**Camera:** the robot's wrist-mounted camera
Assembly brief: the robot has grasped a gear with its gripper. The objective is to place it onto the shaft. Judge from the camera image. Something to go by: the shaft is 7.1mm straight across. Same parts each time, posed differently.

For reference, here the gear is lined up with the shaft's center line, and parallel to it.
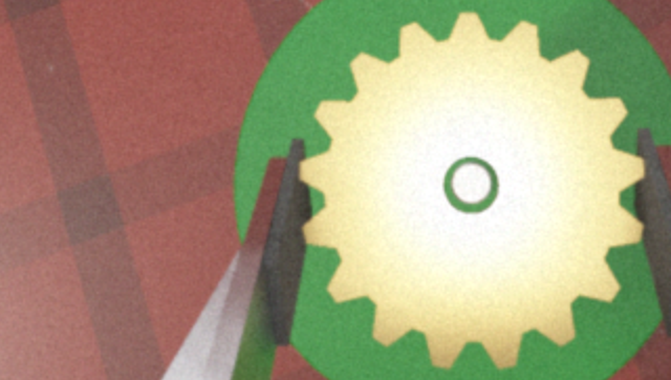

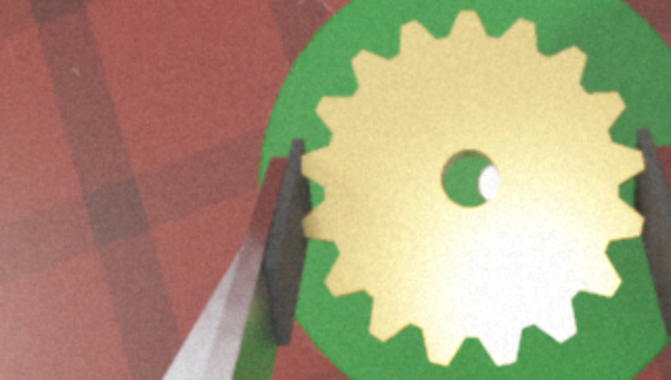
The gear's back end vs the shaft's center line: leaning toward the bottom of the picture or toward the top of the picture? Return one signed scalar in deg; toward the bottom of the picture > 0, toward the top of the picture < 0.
-6
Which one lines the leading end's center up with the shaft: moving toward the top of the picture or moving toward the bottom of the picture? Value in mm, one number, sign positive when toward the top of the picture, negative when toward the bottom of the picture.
0.2
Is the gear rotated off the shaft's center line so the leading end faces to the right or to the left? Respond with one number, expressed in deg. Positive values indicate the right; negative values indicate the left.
2
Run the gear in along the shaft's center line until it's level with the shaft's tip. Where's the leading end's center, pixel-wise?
(471, 185)

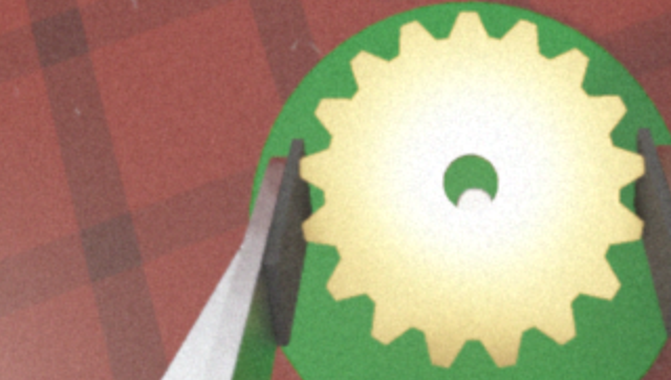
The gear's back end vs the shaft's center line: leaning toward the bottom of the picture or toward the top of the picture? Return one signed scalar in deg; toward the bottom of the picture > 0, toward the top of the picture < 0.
4
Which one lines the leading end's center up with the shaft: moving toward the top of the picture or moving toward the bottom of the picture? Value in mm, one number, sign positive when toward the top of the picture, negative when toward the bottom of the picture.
-1.5
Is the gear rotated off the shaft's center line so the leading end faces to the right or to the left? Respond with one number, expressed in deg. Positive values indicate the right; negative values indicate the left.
0
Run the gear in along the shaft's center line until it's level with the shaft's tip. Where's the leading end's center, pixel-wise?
(471, 199)
